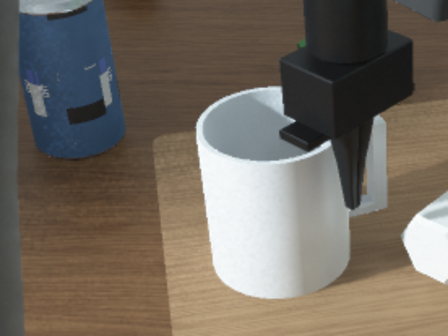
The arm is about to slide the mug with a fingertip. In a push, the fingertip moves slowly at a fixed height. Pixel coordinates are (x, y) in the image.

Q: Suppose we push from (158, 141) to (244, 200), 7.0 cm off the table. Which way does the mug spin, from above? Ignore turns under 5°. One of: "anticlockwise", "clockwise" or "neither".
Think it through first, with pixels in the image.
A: In the image, it goes mostly right.
The center of mass is at (286, 199). Projected to the push's height, it's at (283, 160).
The push's line passes below the center of mass.
Pushing right, below the center of mass, turns it counterclockwise.
Answer: anticlockwise
